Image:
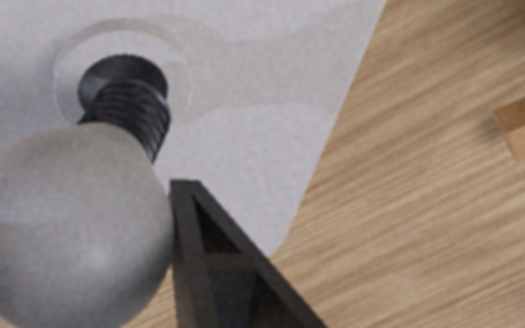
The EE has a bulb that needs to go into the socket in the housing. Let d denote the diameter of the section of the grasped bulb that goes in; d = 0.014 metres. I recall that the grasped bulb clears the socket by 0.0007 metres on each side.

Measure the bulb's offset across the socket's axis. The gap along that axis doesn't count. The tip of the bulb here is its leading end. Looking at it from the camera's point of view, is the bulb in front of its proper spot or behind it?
behind
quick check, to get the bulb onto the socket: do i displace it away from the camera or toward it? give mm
toward the camera, 1.8 mm
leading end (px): (133, 110)
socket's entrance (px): (122, 91)
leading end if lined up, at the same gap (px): (124, 103)
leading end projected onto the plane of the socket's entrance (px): (131, 99)
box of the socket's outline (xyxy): [77, 53, 168, 127]
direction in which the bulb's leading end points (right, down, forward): [0.36, -0.51, 0.78]
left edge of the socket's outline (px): (77, 95)
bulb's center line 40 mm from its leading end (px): (47, 270)
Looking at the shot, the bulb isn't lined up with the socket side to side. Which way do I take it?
Left
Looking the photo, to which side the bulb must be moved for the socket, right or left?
Left
